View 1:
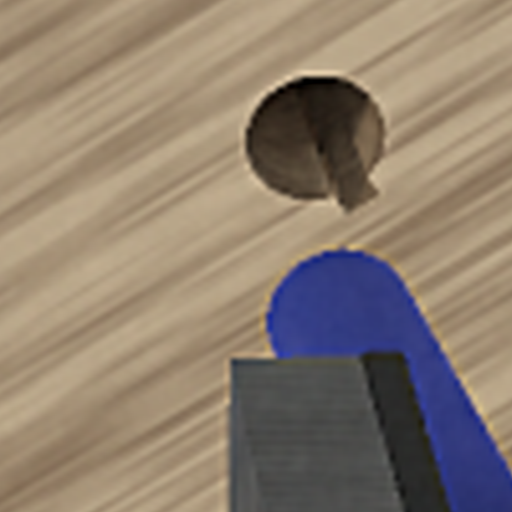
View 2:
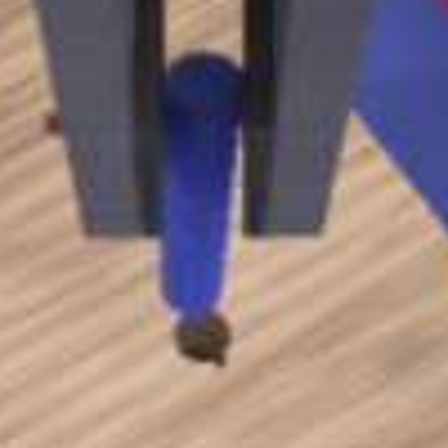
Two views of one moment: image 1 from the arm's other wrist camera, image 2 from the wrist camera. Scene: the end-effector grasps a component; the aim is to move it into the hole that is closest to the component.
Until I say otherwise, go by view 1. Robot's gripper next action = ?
Tilt the component's rear end 4 degrees to the left and 9 degrees further from the camera, pivoting on its leading end. Roll it 33 degrees anticlockwise, as seen from its rear end. Move the component 1.8 mm to the right. Then push it straight in.
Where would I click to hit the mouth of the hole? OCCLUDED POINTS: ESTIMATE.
[315, 138]
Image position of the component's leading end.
[339, 318]
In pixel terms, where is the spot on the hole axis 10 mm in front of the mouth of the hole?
[353, 246]
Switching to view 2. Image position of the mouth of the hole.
[202, 334]
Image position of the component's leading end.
[190, 287]
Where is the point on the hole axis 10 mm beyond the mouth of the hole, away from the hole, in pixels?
[205, 302]
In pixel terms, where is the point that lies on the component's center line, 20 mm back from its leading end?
[198, 171]
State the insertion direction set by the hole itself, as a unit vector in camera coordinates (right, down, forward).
[0.02, 0.31, 0.95]
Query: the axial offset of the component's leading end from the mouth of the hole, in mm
15.3
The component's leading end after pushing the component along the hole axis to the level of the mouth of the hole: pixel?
[188, 338]
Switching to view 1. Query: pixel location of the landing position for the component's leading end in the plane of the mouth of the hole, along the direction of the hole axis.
[281, 147]
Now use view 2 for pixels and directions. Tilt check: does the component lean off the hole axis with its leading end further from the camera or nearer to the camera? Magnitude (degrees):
10 degrees nearer
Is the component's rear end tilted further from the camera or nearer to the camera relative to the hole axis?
Further
